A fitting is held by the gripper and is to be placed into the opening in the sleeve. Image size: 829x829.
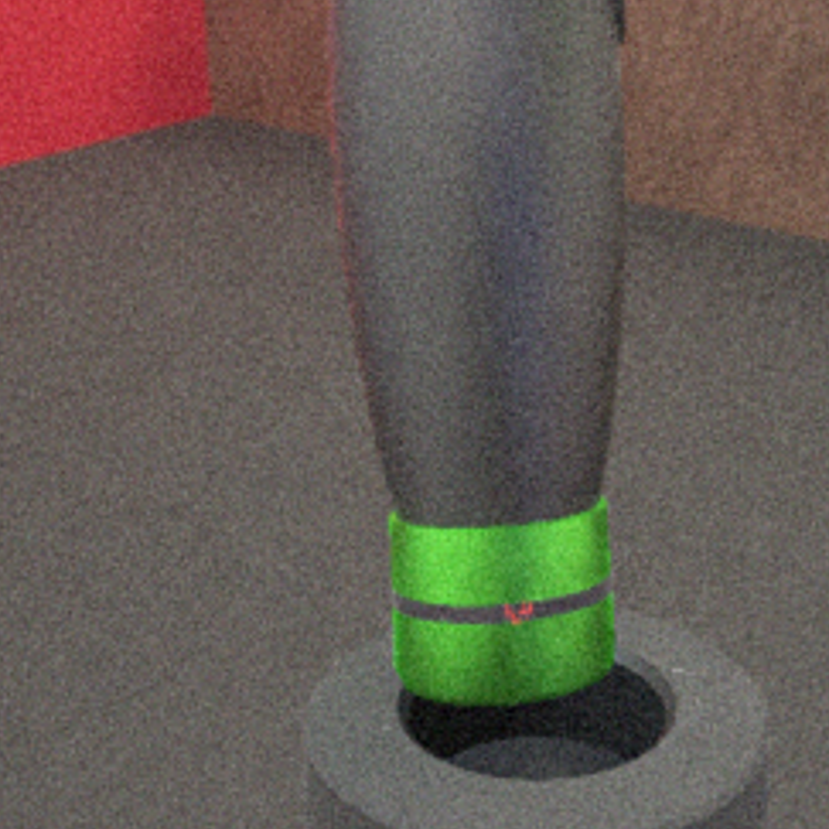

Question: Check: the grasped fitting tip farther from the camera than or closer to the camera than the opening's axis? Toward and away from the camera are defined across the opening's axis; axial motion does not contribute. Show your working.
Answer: Tip at (506,667), opening at (537,697)
Gap along the axis ≈ 1.4 mm
Pushed straight in, it lands at (506,687)
Its miss has a component of 9.8 px farther from the camera
Scale that way ≈ 7.67 px/mm
Offset = 9.8 / 7.67 = 1.3 mm
Final answer: farther

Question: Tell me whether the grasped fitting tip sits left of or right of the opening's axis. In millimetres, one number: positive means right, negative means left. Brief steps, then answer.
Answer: Tip at (506,667), opening at (537,697)
Gap along the axis ≈ 1.4 mm
Pushed straight in, it lands at (506,687)
Its miss has a component of 30.5 px left
Scale that way ≈ 14.84 px/mm
Offset = 30.5 / 14.84 = 2.1 mm
Final answer: -2.1

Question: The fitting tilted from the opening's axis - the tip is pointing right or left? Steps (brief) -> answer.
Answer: Tip at (506,667)
30 mm back along its center line: (483,226)
If it were straight, that would be at (506,226)
The difference has a component of 24.2 px left
At about 14.4 px/mm, that's 24.2 / 14.4 = 1.7 mm
Its tail end leans asin(1.7 / 30) = 3° that way, so its tip points right
Final answer: right

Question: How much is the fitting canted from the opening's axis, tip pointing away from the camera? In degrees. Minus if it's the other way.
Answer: -10
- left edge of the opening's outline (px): (409,698)
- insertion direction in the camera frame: [0.00, 1.00, 0.03]
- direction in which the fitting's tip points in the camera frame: [0.06, 0.99, -0.14]
